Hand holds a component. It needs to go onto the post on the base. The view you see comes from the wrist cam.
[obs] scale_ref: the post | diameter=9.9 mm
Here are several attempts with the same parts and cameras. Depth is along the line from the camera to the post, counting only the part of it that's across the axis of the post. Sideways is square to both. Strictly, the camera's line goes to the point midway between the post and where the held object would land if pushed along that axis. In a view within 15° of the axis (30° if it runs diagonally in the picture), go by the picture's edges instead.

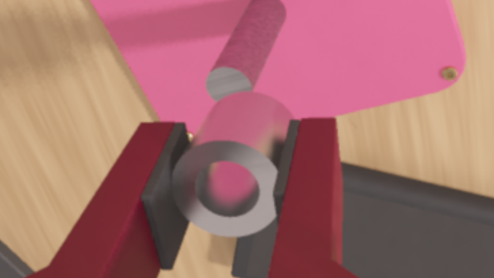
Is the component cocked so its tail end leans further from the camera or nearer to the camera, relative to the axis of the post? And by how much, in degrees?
nearer, 10°

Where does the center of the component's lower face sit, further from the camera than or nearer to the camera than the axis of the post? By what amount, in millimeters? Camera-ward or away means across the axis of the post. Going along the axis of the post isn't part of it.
nearer, 5.5 mm

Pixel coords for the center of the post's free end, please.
[228, 87]

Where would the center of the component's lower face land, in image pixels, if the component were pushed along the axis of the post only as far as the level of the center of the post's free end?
[273, 83]

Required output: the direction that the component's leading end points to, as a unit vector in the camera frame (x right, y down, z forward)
[-0.01, -0.39, 0.92]

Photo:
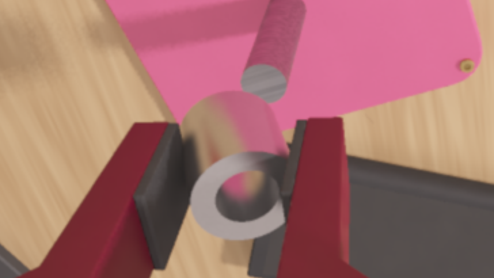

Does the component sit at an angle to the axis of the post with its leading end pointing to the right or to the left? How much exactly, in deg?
left, 18°

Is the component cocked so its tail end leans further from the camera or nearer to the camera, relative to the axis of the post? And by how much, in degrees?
nearer, 8°

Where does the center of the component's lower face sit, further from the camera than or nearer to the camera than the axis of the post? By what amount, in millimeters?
nearer, 1.3 mm

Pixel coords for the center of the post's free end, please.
[263, 84]

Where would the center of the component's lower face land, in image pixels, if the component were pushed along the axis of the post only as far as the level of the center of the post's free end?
[249, 74]

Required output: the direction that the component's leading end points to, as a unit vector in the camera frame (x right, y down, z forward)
[-0.36, -0.48, 0.80]

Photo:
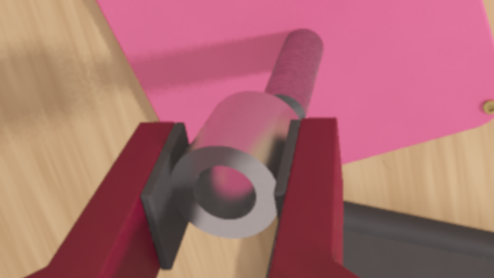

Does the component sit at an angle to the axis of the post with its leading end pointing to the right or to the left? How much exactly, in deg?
right, 4°

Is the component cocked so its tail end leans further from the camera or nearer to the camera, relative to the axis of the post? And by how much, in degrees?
further, 2°

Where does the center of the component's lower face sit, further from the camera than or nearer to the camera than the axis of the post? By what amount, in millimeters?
nearer, 0.4 mm

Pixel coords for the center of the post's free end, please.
[280, 116]

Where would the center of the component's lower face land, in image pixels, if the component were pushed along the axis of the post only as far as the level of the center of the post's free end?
[266, 109]

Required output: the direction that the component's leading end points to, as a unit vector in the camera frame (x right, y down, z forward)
[0.06, -0.43, 0.90]

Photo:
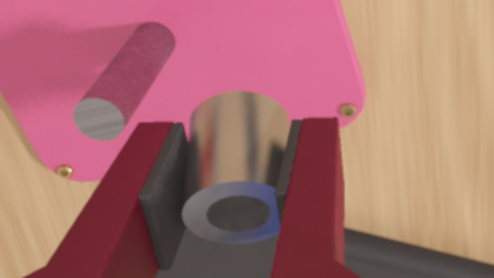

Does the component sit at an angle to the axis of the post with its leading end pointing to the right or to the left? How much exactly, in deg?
left, 16°

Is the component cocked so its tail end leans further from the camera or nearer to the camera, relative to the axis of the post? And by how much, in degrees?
further, 11°

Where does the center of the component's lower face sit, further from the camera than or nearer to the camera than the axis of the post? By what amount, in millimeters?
nearer, 18.7 mm

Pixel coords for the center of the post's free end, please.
[98, 119]

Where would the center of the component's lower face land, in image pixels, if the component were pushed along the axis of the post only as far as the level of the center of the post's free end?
[247, 103]

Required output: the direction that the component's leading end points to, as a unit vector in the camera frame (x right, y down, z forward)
[-0.15, -0.72, 0.68]

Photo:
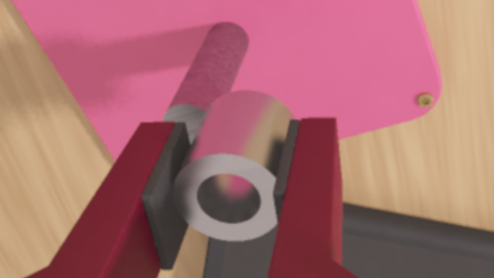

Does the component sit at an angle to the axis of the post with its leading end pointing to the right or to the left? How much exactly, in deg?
0°

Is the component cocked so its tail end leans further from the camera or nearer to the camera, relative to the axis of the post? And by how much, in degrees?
0°

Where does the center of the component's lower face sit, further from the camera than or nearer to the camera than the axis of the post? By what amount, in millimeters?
nearer, 7.0 mm

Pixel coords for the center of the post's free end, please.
[188, 125]

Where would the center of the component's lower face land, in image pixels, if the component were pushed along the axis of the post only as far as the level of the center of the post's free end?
[255, 118]

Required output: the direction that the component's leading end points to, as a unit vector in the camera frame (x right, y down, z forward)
[-0.01, -0.51, 0.86]

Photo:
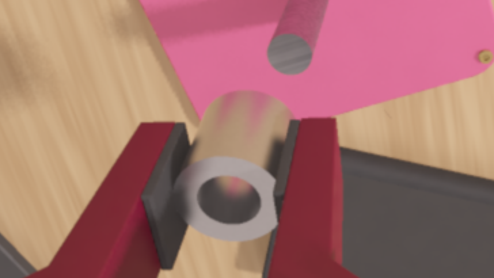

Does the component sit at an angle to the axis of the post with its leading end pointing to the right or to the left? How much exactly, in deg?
left, 2°

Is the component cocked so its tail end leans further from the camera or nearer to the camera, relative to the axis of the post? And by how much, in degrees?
further, 5°

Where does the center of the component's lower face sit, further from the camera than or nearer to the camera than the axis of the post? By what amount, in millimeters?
further, 5.1 mm

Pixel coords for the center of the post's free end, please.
[289, 54]

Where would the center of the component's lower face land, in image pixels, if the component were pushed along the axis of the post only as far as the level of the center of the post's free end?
[274, 71]

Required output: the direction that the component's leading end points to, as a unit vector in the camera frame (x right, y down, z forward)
[-0.01, -0.53, 0.85]
